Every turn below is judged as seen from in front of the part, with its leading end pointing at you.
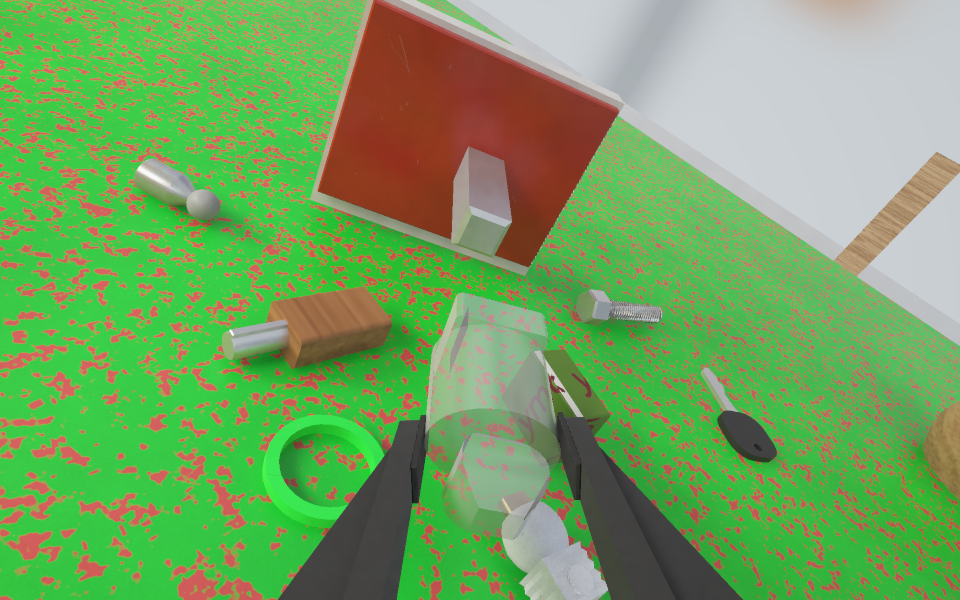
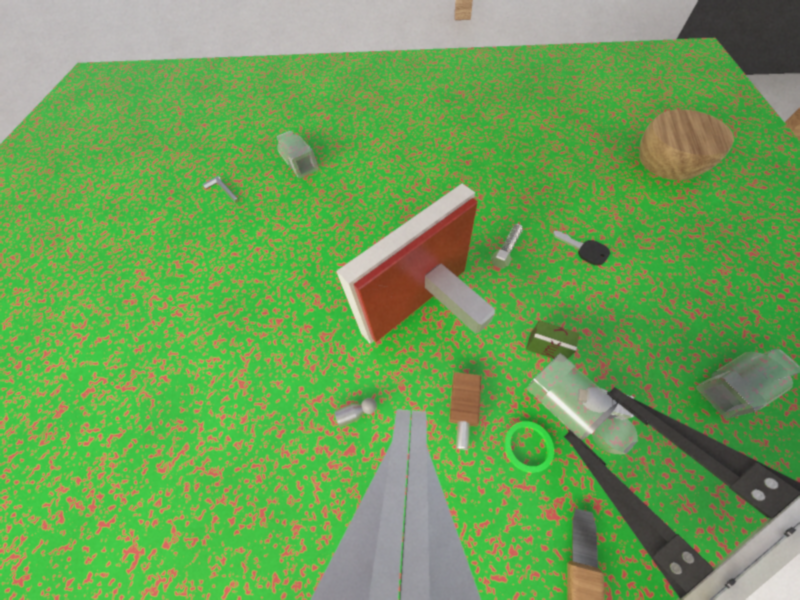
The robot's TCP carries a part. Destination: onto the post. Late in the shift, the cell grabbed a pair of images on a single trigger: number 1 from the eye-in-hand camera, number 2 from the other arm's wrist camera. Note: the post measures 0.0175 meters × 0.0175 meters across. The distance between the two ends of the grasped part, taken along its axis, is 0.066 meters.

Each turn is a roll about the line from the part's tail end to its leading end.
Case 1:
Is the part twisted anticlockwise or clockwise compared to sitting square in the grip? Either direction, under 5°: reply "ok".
anticlockwise
